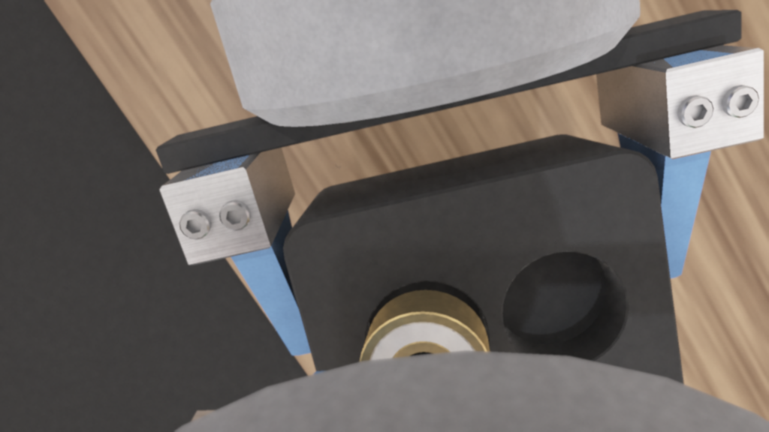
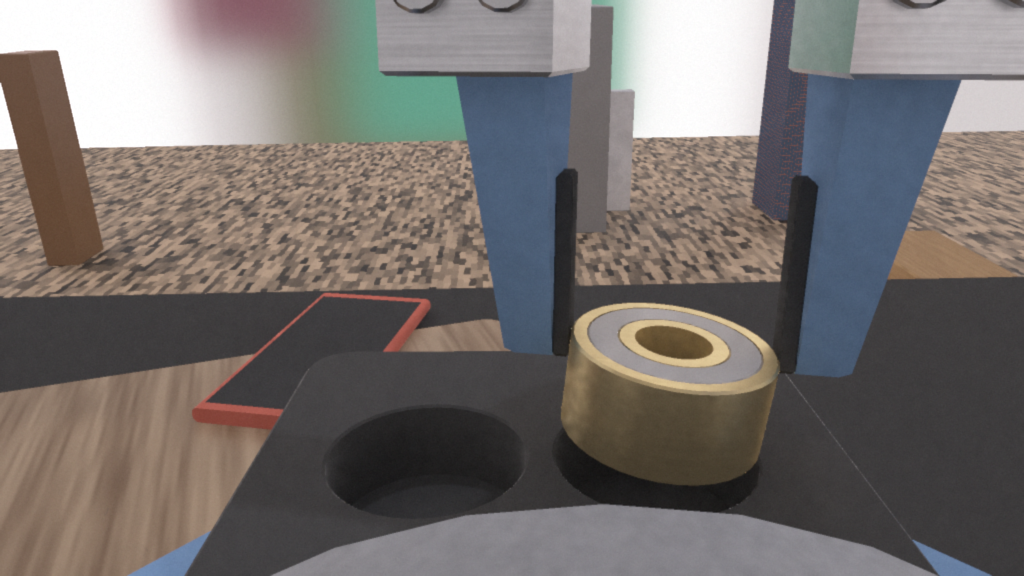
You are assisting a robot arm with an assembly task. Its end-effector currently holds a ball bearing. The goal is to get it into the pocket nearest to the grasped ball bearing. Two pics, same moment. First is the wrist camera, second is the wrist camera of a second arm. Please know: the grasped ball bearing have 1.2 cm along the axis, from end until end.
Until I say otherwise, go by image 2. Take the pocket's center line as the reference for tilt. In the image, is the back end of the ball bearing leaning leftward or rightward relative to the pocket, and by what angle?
Rightward, 6°
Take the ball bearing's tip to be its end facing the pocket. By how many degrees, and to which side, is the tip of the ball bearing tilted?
6° to the left
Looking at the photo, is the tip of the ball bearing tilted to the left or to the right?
To the left.
